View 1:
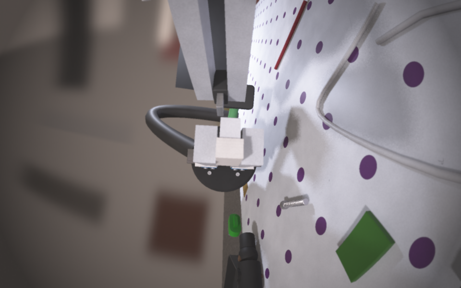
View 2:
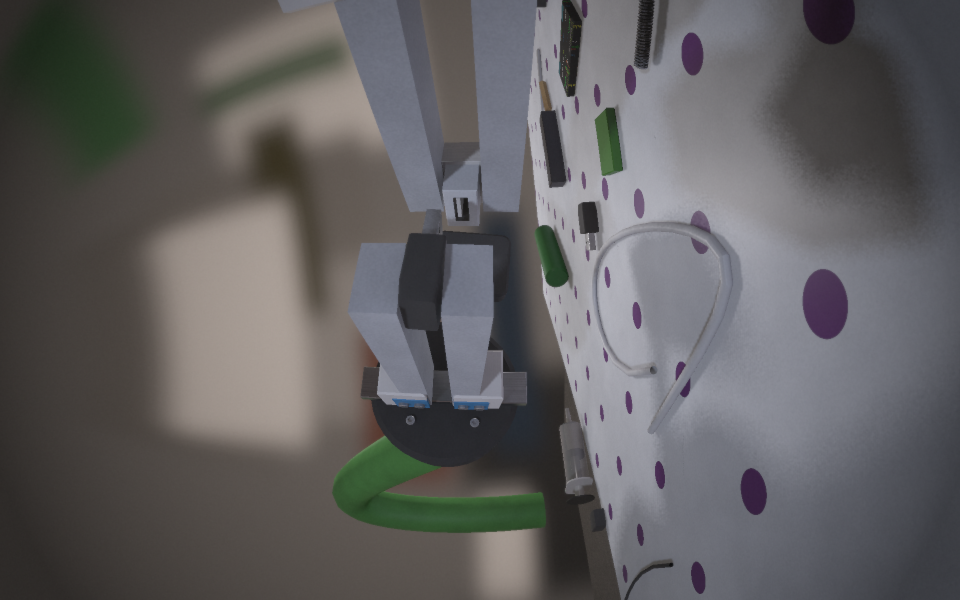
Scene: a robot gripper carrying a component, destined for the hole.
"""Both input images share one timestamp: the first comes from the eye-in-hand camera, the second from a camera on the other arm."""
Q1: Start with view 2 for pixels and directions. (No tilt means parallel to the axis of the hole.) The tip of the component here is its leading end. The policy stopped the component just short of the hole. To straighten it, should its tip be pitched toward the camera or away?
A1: Its tip should be pitched toward the camera.

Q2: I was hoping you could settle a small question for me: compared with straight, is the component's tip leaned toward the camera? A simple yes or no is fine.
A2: No

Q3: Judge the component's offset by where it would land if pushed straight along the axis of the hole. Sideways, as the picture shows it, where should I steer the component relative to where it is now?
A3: Further right

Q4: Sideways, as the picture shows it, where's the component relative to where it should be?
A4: Too far left

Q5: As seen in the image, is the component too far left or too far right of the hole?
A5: Too far left

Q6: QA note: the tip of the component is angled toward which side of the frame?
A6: Right

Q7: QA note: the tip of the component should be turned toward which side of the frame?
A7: Left

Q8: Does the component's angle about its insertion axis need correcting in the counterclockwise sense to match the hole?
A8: Yes.

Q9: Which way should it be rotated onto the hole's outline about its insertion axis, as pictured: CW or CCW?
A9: CCW

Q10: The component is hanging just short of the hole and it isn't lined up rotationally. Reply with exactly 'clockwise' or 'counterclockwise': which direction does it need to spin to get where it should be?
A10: counterclockwise

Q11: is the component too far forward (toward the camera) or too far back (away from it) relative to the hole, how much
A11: too far forward, 7.3 mm
